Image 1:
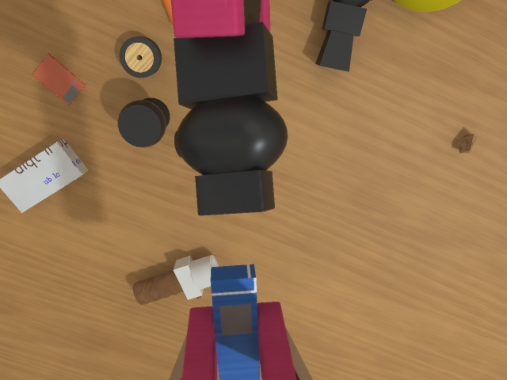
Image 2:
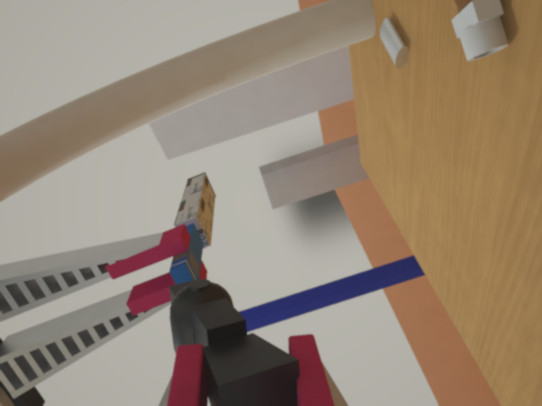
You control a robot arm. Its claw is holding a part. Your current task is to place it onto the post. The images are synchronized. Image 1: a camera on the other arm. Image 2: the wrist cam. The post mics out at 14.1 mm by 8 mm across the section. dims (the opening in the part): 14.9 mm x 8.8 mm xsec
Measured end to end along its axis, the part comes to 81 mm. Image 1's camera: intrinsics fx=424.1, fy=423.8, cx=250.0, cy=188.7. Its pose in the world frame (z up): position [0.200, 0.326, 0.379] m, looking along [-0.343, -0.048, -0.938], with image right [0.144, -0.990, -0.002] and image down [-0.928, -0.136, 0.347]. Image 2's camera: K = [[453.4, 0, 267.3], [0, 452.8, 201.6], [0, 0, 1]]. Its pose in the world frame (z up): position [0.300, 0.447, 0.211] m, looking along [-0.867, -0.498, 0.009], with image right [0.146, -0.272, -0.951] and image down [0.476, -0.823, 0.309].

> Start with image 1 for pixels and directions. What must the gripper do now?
Tilt the part's rear end 21° nearer to the camera, pivoting on its leading end. Twist it 18° anticlockwise, as seen from its rear end. Shift the part 2.6 mm to the left and 3.3 mm nearer to the camera. Then push it straight on.
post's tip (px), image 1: x=232, y=272
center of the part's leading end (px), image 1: x=237, y=212
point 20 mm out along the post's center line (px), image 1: x=229, y=214
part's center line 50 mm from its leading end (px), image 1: x=225, y=50
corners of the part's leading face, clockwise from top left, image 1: x=196, y=216, x=214, y=212, x=275, y=208, x=264, y=211
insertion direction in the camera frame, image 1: [0.04, 0.93, 0.36]
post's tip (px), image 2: x=183, y=280
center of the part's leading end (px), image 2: x=188, y=304
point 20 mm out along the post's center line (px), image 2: x=179, y=303
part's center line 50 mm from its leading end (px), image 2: x=226, y=358
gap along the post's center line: 19.2 mm
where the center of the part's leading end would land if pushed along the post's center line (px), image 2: x=192, y=282
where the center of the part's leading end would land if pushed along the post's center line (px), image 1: x=240, y=266
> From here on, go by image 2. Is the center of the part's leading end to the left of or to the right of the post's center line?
right
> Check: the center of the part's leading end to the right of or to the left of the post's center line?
right
